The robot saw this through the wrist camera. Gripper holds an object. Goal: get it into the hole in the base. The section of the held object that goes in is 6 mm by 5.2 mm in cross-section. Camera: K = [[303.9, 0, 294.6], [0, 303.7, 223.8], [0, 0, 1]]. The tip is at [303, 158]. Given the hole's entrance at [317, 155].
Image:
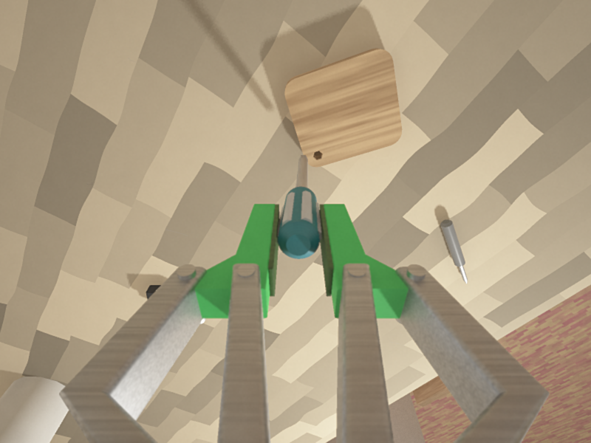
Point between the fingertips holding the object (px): [299, 216]
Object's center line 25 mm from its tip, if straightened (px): [304, 173]
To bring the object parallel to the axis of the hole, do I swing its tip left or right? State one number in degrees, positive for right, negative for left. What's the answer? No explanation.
-1
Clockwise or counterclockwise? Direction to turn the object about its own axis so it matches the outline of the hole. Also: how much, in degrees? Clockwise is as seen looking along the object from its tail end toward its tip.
Unclear from this view: somewhere between 7° counterclockwise and 36° counterclockwise. I'd look again from closer, or from another side.
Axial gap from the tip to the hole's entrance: 5.8 mm
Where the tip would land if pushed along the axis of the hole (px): [303, 155]
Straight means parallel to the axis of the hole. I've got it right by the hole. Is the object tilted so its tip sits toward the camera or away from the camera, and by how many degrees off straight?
Tip away from the camera, 8°
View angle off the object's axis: 12°
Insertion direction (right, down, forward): [0.00, -0.54, 0.84]
